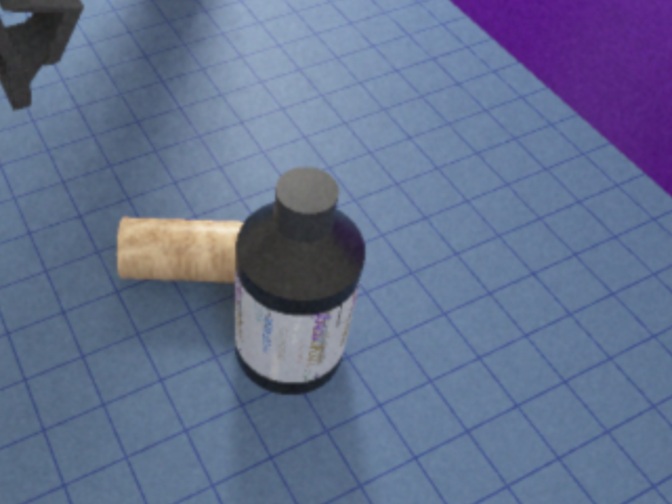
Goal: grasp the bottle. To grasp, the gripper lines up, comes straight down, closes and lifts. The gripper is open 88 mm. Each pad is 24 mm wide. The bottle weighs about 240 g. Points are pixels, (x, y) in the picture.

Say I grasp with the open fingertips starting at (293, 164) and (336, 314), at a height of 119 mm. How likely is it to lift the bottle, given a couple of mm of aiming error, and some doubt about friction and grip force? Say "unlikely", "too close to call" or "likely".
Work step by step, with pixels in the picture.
Way in: clear.
The fingers overlap it by 16 mm from their tips.
Width at the pads: 28 mm
Once gripped, the pads press on it head-on.
Weight: about 240 g
Center of mass: (295, 292), 2 mm horizontally from the middle of where it's gripped
The pads can hold that.
Answer: likely
